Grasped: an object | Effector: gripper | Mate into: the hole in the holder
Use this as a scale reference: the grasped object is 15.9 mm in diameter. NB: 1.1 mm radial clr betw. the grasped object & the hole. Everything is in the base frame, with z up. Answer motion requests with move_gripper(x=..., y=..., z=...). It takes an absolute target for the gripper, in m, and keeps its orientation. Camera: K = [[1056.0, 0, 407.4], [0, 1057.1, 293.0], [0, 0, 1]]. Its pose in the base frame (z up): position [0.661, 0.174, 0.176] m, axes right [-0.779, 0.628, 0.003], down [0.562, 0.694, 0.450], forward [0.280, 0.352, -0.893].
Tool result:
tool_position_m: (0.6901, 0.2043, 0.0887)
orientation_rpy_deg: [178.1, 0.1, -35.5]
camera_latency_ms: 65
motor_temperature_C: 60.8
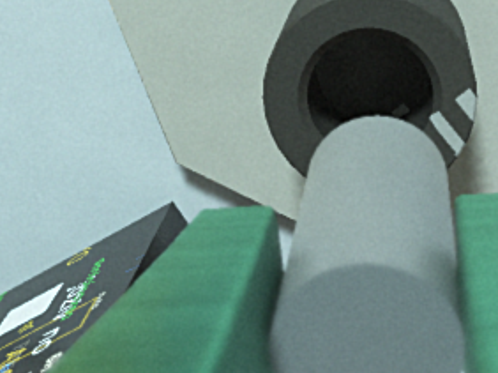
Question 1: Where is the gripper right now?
(0.6901, 0.2043, 0.0887)
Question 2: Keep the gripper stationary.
move_gripper(x=0.6901, y=0.2043, z=0.0887)
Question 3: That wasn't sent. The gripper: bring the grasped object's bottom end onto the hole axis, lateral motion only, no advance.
move_gripper(x=0.6916, y=0.2032, z=0.0887)
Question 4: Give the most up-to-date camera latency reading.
65 ms
